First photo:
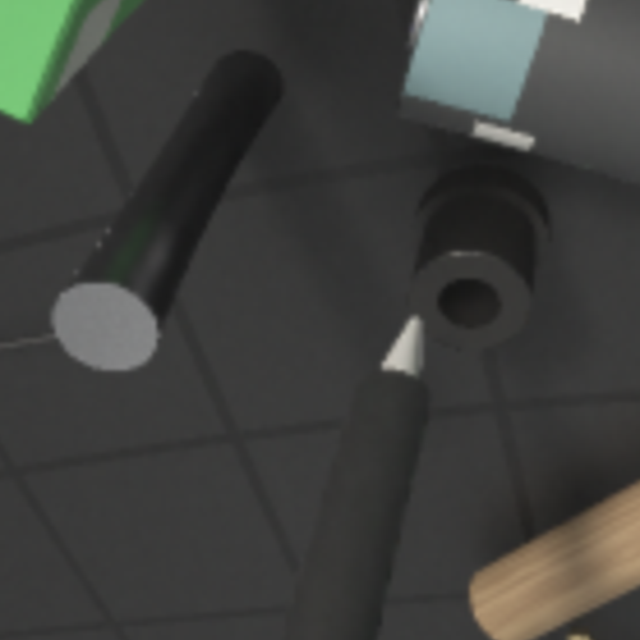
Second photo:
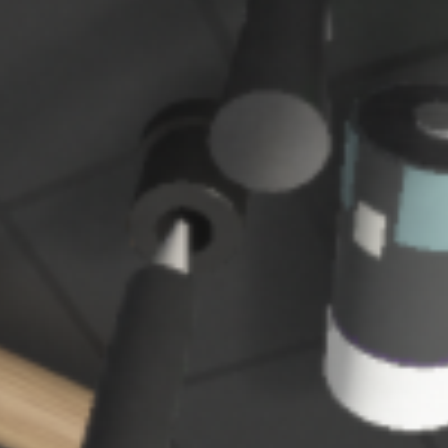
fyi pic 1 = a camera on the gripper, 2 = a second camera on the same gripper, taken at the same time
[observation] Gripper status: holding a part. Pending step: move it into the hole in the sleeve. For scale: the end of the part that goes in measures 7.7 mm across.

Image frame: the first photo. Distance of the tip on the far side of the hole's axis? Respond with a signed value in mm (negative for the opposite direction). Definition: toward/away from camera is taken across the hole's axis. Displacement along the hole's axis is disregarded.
-1.4
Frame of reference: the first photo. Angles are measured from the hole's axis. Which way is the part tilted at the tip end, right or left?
Right
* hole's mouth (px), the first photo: (469, 303)
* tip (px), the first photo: (415, 320)
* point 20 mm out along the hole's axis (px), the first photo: (457, 377)
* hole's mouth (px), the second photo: (184, 231)
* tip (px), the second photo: (180, 224)
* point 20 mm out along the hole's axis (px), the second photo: (169, 302)
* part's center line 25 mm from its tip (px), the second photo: (156, 316)
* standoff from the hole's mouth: 9.3 mm
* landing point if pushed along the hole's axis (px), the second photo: (187, 193)
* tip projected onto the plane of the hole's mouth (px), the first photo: (422, 288)
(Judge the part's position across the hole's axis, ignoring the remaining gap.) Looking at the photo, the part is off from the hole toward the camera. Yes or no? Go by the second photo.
Yes
